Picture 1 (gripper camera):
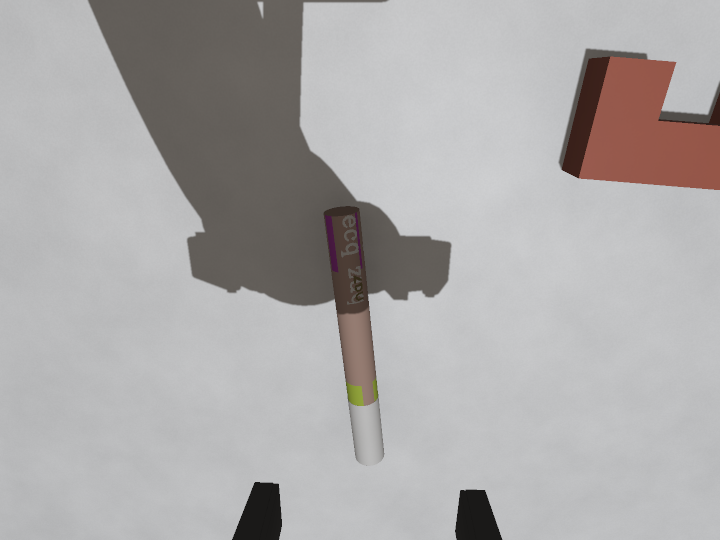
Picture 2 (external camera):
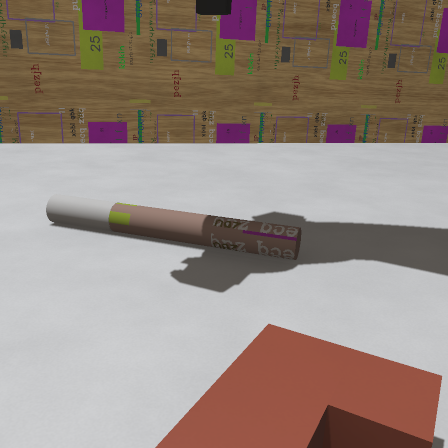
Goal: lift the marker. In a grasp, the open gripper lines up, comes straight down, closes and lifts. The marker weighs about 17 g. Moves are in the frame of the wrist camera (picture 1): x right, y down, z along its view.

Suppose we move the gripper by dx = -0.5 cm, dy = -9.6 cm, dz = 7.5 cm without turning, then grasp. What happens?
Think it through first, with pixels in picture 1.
Open fingertips: [298, 201] and [409, 203]
Their height above the table: 0.7 cm
Way in: clear.
The fingers overlap it by 1.0 cm from their tips.
Width at the pads: 1.5 cm
Once gripped, the pads press on it head-on.
Weight: about 17 g
Center of mass: [357, 347], 6.9 cm horizontally from the middle of where it's gripped
The pads can hold that.
Answer: It's held firmly, and lifts cleanly.

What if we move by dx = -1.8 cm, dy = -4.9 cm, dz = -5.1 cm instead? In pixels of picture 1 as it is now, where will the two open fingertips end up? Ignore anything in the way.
[122, 364] and [414, 372]

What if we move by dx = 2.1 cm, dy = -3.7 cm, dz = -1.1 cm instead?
[354, 382] and [548, 387]

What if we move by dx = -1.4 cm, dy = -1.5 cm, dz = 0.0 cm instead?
[230, 449] and [405, 455]

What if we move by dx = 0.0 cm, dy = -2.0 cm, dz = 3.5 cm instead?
[297, 398] and [436, 402]

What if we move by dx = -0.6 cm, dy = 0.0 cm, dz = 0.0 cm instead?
[259, 502] and [435, 508]
